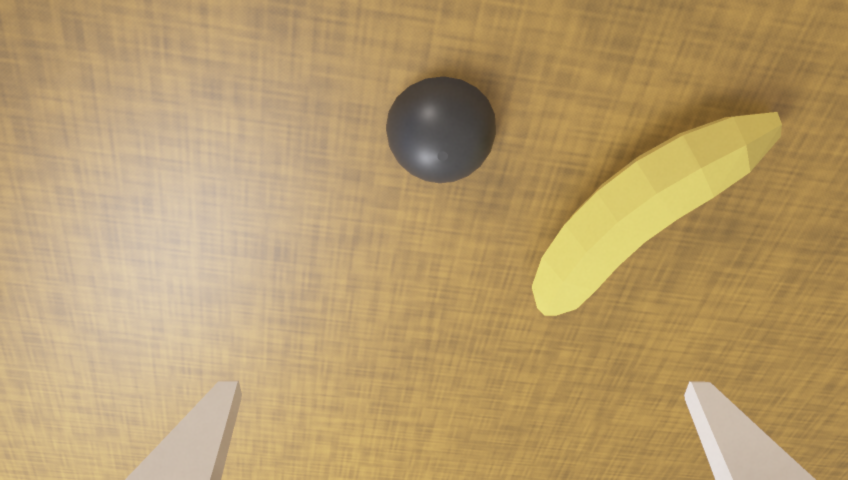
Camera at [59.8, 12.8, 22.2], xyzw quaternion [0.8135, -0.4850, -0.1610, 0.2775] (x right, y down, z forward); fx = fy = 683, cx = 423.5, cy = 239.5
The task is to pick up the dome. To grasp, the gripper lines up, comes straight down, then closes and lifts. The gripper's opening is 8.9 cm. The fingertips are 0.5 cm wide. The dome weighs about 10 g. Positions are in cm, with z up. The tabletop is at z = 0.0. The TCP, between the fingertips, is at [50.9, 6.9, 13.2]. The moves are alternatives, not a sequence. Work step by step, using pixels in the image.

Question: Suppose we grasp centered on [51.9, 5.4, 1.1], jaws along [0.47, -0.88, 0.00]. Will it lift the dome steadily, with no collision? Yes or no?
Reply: Open fingertips: [368, 103] and [630, 105]
Their height above the table: 1.1 cm
Way in: clear.
The fingers overlap it by 0.5 cm from their tips.
They only catch its edge, so the first finger pushes it aside.
Answer: No

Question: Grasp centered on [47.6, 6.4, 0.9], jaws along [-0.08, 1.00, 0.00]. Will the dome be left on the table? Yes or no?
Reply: Open fingertips: [298, 142] and [519, 223]
Their height above the table: 0.9 cm
Way in: clear.
Between the pads: nothing. They close 0.1 cm to the side of it.
Answer: Yes

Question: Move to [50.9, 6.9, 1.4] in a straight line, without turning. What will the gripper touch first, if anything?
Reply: Path of the gripper's tip: [464, 387] to [445, 113]
Height above the table: 13.2 cm to 1.4 cm
Nothing is in the way.
Answer: Nothing
